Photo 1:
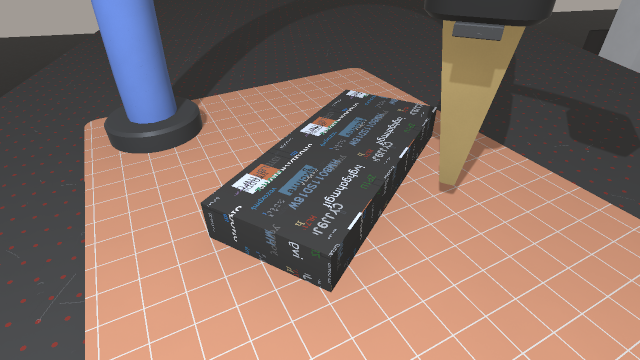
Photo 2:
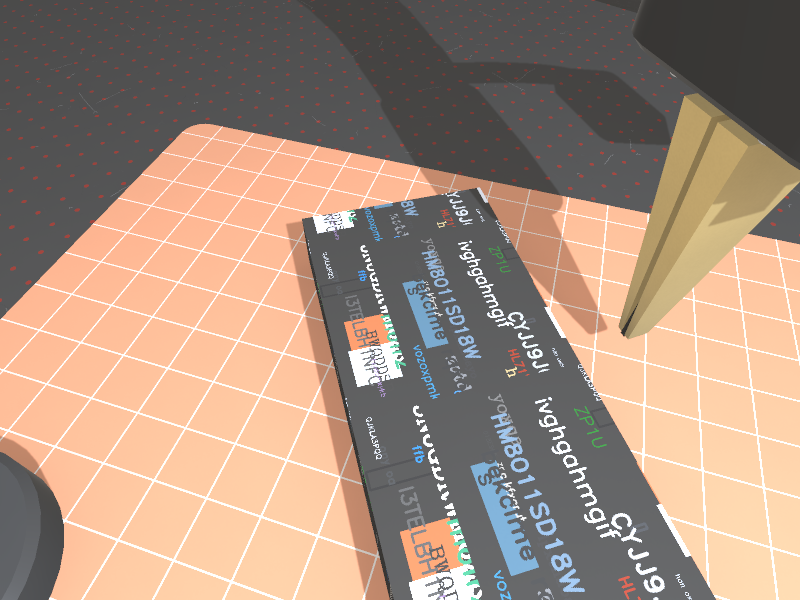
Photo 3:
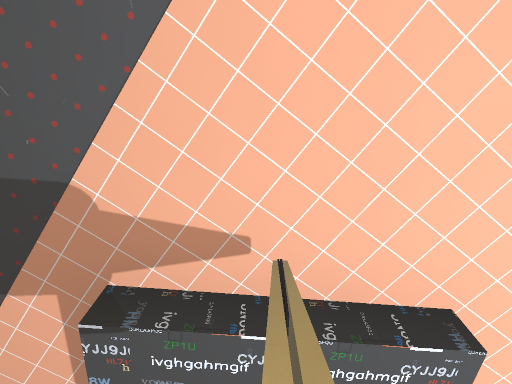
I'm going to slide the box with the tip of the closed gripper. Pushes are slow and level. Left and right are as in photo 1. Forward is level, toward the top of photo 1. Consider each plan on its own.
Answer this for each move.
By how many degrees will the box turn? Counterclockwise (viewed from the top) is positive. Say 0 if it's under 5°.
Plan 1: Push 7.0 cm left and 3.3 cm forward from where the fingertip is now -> 0
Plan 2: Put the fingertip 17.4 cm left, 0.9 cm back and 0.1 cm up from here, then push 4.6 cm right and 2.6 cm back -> 16
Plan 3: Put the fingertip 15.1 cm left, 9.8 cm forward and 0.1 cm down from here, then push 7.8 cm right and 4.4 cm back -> -14
